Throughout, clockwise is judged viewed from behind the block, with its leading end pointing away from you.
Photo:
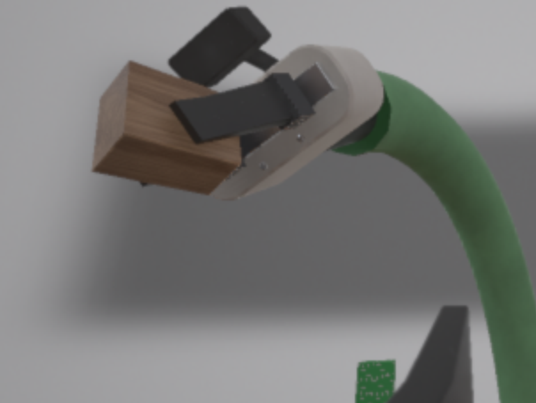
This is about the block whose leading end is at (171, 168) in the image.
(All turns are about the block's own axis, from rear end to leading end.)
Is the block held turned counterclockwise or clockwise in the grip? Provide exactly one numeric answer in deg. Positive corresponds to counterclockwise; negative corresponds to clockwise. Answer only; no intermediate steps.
-8
